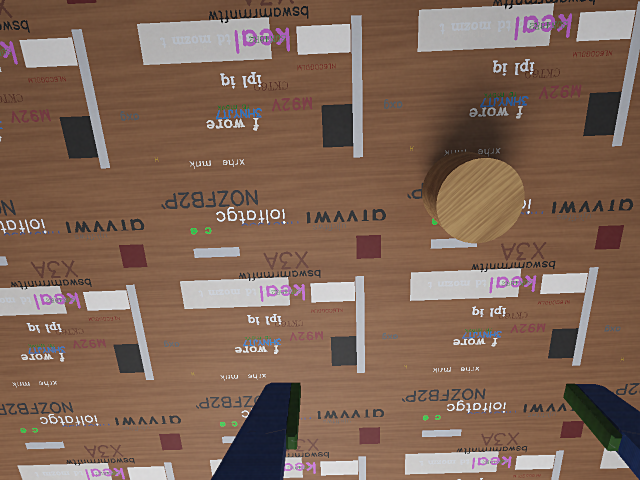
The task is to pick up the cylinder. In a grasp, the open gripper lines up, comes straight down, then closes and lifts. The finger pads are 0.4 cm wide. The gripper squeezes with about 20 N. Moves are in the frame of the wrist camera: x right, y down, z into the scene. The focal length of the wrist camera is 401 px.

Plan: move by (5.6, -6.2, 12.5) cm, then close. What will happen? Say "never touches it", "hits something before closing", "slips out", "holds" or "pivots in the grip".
holds

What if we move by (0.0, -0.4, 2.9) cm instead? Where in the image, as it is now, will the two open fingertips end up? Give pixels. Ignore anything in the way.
(305, 342) and (508, 343)
